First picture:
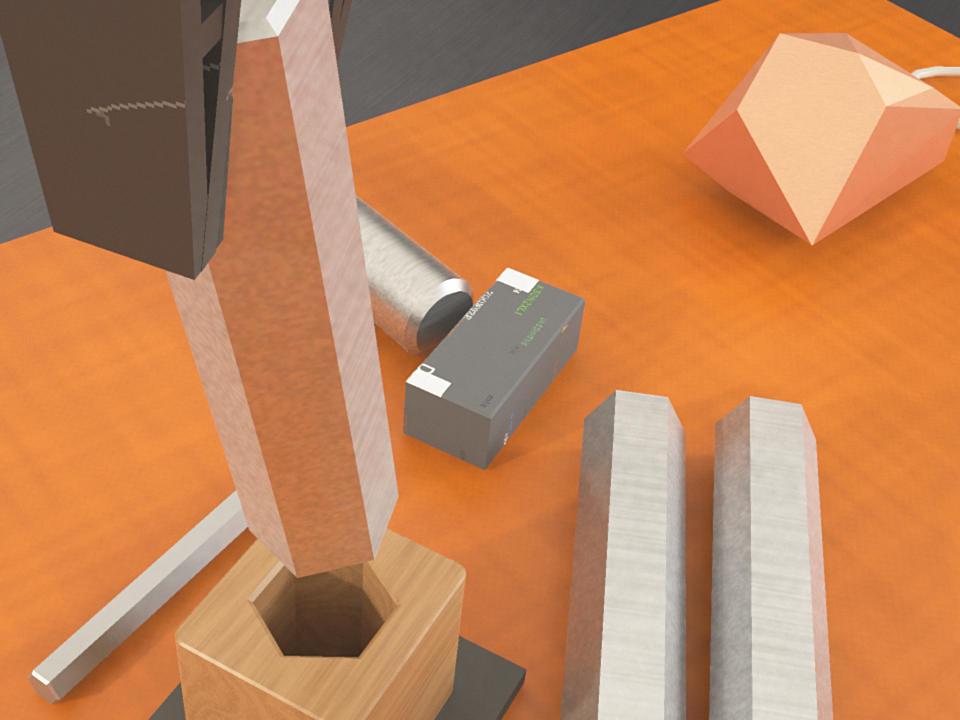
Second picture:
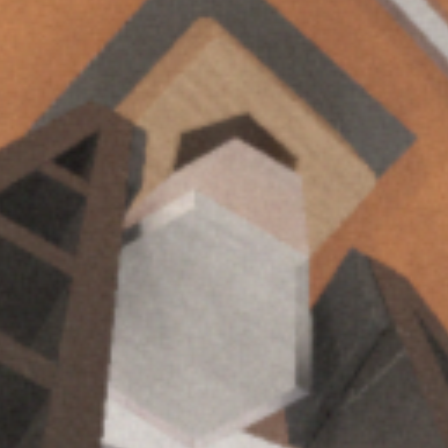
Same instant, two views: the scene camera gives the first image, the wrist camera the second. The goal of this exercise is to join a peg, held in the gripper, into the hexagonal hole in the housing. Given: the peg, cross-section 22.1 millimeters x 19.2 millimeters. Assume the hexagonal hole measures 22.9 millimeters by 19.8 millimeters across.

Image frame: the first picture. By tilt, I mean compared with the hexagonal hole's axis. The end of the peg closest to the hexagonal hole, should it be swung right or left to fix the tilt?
It should be swung left.

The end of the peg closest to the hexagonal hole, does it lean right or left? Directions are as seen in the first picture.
It leans right.

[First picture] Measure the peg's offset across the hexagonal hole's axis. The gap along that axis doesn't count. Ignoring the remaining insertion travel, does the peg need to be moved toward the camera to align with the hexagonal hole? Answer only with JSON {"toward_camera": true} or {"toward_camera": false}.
{"toward_camera": false}

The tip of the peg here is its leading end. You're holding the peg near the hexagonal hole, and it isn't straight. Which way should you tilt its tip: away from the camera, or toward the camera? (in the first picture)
toward

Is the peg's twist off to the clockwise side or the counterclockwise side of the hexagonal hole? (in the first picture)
counterclockwise

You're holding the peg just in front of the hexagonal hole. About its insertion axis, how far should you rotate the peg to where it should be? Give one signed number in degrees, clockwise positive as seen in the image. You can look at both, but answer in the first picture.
+13°
